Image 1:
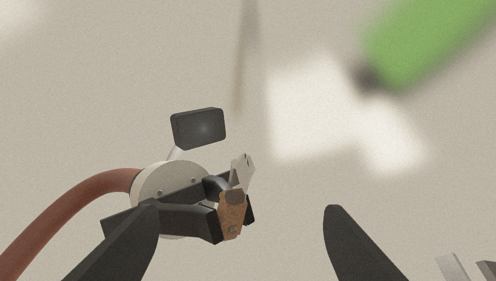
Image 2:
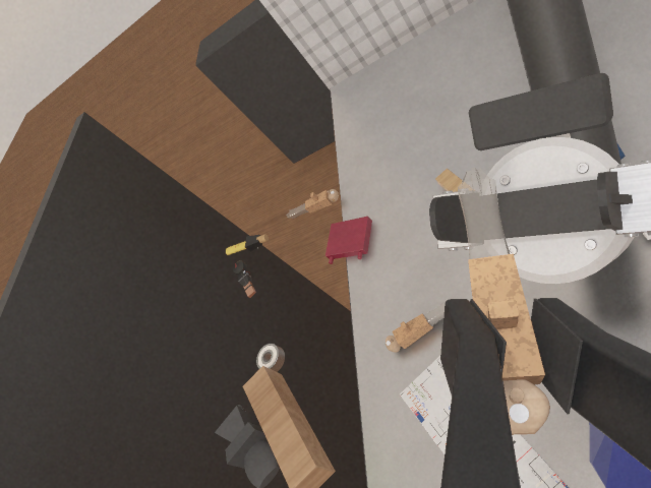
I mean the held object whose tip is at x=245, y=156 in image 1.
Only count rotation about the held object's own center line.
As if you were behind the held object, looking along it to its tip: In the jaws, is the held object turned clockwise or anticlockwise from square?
anticlockwise
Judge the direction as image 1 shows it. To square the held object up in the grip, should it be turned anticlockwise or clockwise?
anticlockwise
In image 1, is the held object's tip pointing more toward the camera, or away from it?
toward
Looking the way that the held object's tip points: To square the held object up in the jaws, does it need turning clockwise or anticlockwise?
clockwise
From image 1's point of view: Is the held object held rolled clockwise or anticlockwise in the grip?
clockwise
